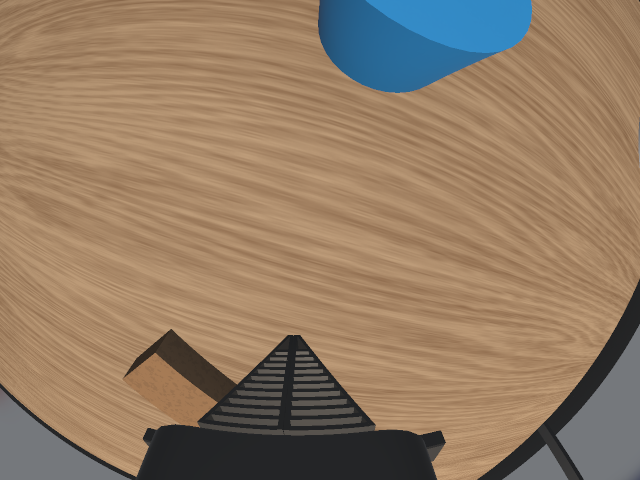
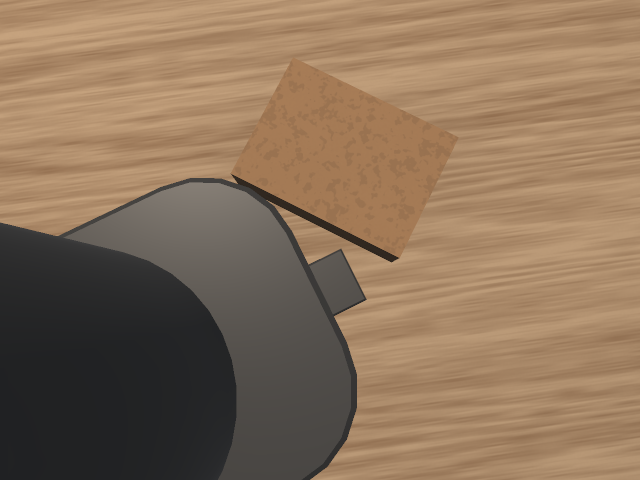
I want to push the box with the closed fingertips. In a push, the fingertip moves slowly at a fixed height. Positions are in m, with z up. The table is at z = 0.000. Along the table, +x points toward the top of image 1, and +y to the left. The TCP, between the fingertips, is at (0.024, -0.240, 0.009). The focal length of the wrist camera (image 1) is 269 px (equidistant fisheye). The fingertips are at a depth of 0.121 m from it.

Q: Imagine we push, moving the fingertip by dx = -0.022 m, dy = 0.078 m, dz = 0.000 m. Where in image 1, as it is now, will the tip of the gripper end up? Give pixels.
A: (164, 366)

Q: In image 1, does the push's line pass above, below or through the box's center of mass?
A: Above it

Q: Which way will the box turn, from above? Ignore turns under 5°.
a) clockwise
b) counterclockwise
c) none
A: b

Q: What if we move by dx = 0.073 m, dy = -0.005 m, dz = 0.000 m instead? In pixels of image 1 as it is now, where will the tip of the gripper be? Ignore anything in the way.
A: (300, 191)
